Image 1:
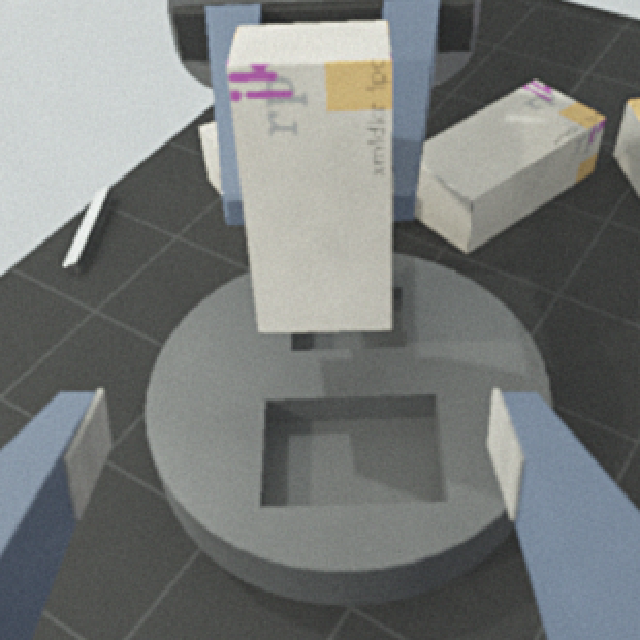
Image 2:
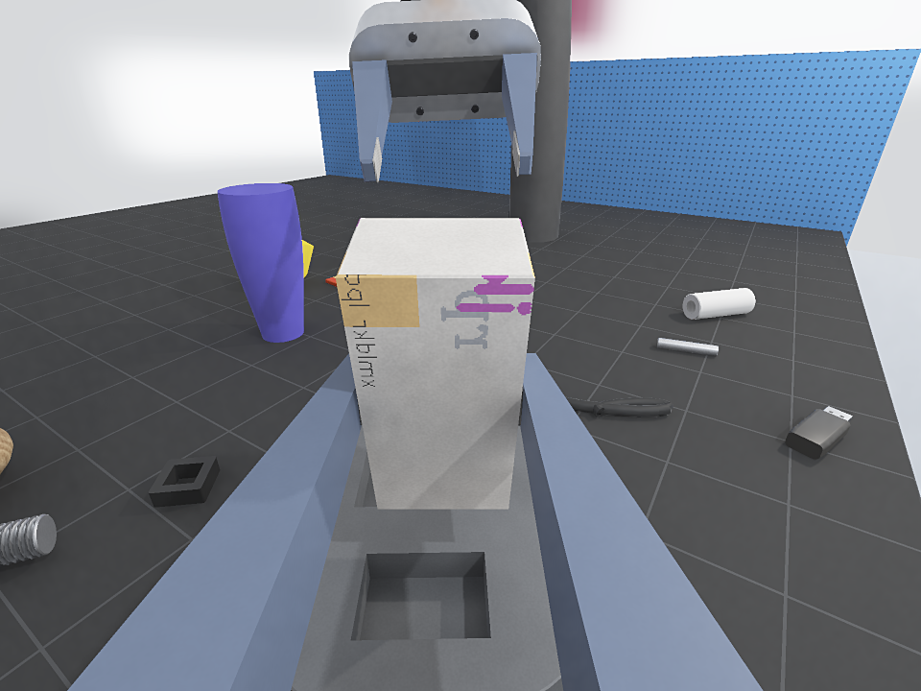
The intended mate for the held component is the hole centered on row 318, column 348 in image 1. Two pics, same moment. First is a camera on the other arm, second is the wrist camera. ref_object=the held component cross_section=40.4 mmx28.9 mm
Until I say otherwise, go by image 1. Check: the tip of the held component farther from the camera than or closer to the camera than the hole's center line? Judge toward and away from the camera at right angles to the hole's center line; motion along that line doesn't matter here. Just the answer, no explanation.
Closer
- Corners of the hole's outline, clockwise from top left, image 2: [366, 553], [484, 551], [491, 638], [350, 640]
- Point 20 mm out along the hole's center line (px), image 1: [346, 278]
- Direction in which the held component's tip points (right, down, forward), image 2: [0.00, 0.79, 0.61]
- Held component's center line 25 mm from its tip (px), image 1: [321, 236]
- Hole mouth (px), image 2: [423, 592]
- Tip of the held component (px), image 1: [325, 304]
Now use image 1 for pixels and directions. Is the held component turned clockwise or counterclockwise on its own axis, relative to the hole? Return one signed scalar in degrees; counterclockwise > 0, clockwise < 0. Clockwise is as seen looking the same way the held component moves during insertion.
-1.0
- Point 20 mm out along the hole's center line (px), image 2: [421, 549]
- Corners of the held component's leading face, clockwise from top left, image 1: [267, 281], [386, 278], [389, 329], [260, 332]
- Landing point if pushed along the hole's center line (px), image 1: [329, 365]
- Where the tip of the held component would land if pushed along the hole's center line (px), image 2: [445, 535]
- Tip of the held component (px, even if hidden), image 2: [444, 471]
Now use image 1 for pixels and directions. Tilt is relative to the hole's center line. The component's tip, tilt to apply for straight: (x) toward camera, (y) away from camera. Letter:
y
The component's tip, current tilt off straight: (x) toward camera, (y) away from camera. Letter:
x
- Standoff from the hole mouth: 30.4 mm
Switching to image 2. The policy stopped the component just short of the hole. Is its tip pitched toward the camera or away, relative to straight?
Its tip is pitched away from the camera.
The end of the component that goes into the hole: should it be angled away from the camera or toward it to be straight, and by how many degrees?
Toward the camera, 10.6°
